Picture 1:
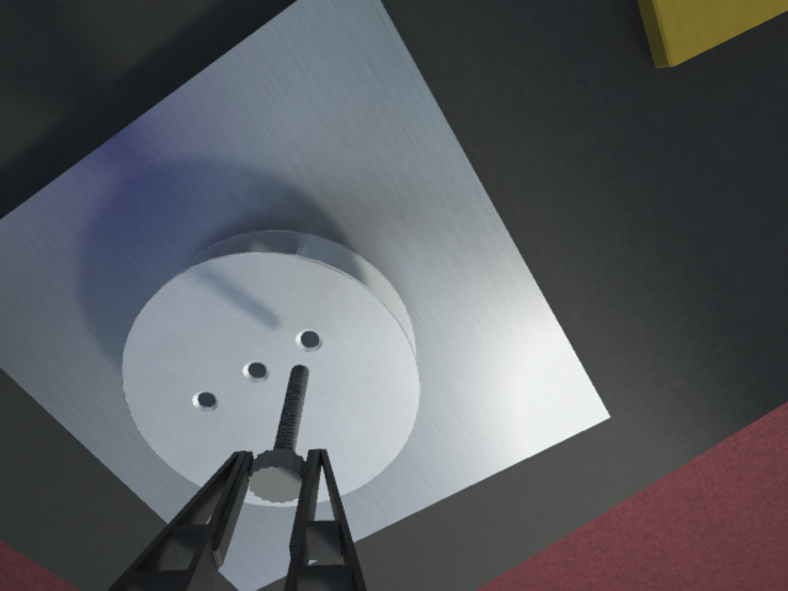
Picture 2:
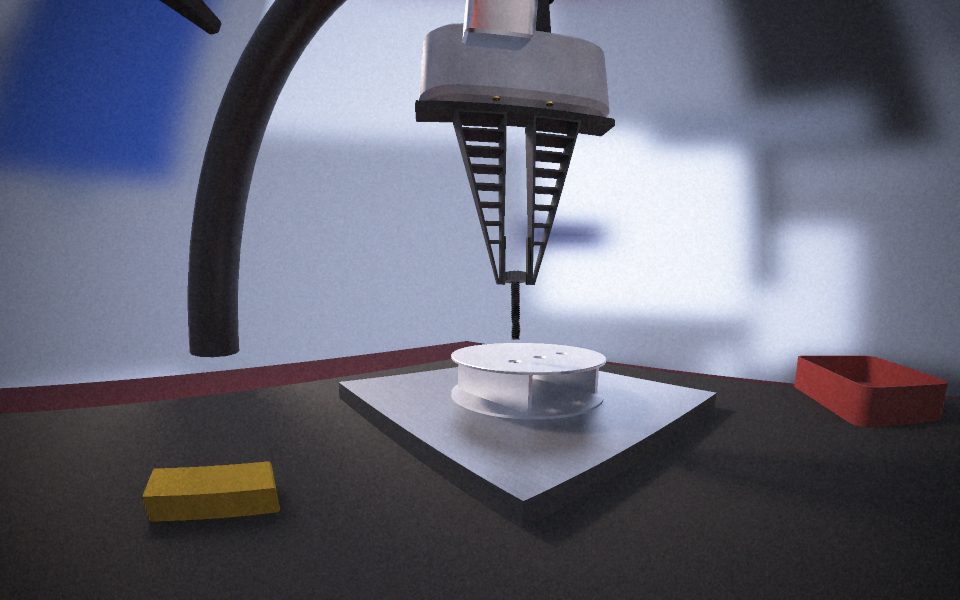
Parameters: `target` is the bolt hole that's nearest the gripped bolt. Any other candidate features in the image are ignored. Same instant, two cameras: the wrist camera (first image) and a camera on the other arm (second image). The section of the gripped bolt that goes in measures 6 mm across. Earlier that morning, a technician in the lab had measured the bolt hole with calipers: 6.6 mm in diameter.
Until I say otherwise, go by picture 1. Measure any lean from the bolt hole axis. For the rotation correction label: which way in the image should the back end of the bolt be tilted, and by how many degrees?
Left, 2.8°
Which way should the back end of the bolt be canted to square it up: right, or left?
It should be canted left.
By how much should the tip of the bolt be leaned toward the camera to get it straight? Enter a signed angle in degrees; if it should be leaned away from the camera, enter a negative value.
-10.5°
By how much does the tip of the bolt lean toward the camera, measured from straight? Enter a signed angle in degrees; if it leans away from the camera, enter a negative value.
10.5°
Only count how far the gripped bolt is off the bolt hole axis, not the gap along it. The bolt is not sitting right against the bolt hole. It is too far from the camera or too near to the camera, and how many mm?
Too far from the camera, by 4.4 mm.
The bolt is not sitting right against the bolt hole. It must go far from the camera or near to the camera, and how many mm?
Near to the camera, by 4.4 mm.
